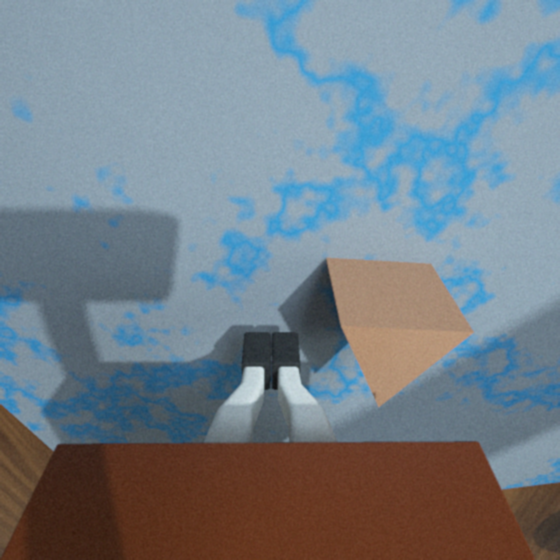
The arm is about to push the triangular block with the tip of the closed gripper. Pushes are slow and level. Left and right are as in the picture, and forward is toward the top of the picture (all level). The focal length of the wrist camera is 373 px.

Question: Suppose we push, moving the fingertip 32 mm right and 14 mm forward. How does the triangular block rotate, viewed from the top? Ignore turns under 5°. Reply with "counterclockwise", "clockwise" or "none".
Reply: none

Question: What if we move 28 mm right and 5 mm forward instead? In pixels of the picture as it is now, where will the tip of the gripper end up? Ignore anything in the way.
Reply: (349, 334)

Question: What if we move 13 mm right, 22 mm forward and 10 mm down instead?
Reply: (308, 279)
